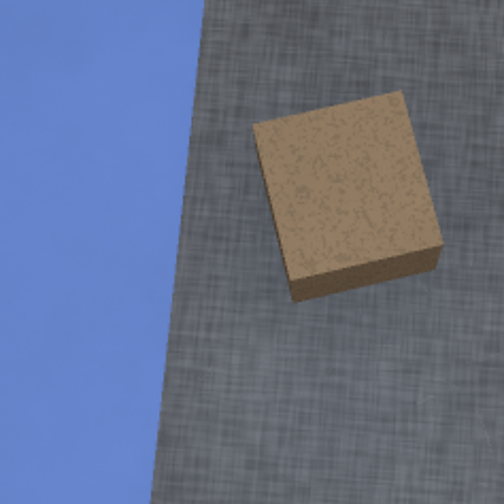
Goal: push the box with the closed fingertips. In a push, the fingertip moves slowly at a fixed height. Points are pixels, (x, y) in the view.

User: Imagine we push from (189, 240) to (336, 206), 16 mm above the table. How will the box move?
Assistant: It slides along with almost no turn.
